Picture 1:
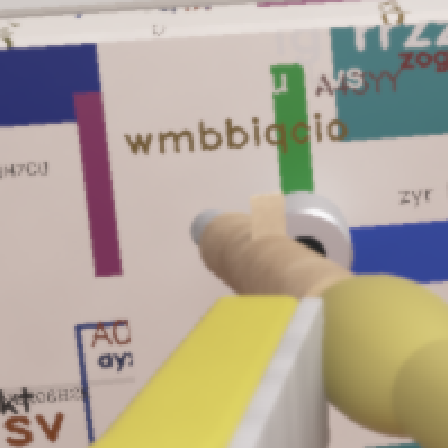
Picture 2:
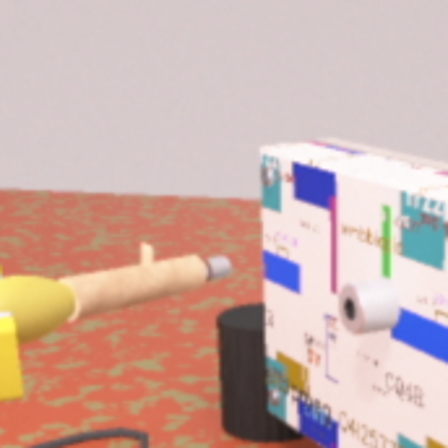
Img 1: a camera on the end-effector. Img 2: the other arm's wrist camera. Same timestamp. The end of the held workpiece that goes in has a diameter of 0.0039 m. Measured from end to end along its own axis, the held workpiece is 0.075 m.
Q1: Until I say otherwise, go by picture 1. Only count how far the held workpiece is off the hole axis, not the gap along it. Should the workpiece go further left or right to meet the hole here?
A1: right
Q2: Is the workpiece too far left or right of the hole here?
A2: left
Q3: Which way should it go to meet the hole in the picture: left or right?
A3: Right
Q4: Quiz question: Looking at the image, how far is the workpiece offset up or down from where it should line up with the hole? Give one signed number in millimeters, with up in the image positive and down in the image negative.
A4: +9.0 mm
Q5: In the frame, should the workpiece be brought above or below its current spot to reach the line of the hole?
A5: Below
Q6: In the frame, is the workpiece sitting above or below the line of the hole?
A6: Above
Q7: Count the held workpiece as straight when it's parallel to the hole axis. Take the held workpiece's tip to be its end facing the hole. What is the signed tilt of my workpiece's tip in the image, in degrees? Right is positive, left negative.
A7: -17°
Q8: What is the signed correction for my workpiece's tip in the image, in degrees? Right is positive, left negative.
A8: 17°
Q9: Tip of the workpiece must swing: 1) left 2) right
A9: 2
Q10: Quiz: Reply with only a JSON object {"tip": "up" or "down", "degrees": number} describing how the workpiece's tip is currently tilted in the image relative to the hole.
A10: {"tip": "down", "degrees": 2}
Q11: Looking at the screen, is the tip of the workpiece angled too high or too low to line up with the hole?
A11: Too low
